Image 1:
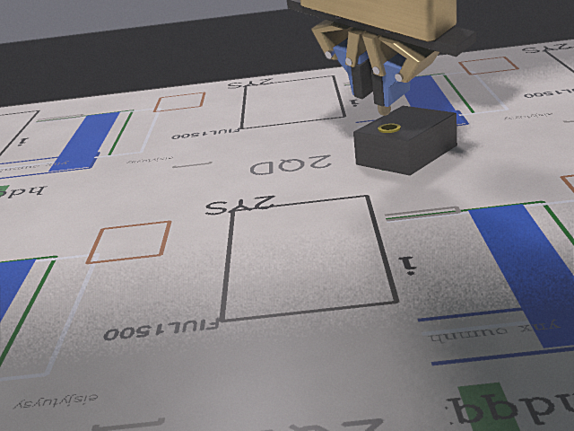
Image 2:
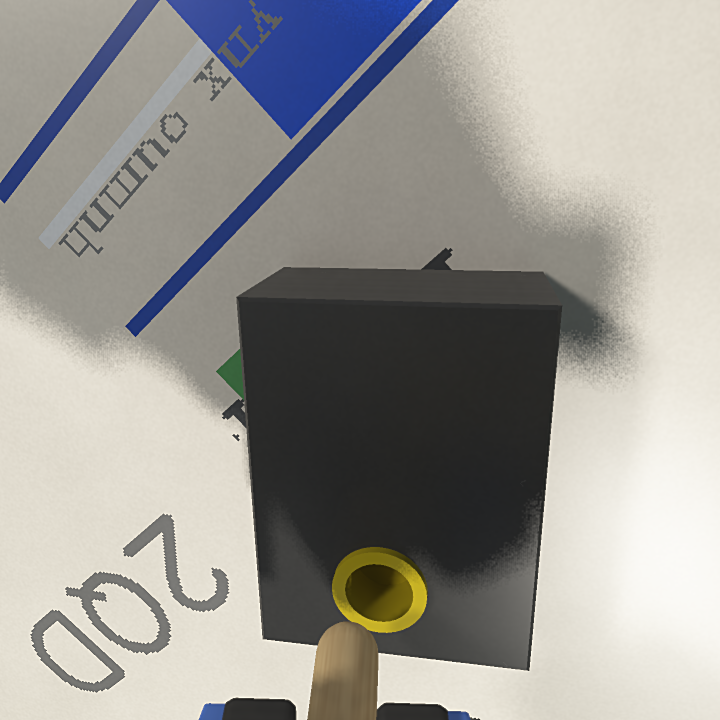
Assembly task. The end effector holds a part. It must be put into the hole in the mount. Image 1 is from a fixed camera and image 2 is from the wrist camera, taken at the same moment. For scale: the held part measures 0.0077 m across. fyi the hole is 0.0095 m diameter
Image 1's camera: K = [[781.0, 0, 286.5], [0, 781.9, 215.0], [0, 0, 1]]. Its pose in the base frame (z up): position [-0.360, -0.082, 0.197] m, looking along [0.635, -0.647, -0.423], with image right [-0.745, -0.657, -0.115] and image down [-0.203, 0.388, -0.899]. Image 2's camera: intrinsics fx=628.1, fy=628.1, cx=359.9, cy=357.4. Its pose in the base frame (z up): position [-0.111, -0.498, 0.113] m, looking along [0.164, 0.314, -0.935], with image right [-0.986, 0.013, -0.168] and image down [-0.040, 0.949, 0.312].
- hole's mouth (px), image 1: (389, 127)
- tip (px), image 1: (384, 114)
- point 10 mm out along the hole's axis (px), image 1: (388, 111)
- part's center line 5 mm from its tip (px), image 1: (384, 107)
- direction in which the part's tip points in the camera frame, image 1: [0.14, 0.79, 0.59]
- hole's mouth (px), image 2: (378, 593)
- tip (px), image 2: (349, 629)
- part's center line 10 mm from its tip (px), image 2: (343, 704)
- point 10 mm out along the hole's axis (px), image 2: (367, 647)
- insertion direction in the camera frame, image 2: [0.17, -0.31, 0.94]
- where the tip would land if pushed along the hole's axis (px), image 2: (359, 590)
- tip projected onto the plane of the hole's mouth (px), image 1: (385, 126)

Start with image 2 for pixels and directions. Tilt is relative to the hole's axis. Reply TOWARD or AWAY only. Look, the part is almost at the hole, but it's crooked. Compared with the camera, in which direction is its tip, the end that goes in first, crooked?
TOWARD

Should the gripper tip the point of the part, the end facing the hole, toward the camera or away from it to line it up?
Away from it

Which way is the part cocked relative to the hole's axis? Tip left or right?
left

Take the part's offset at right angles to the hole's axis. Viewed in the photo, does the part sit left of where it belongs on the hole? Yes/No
Yes

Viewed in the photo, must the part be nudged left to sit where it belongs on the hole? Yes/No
No
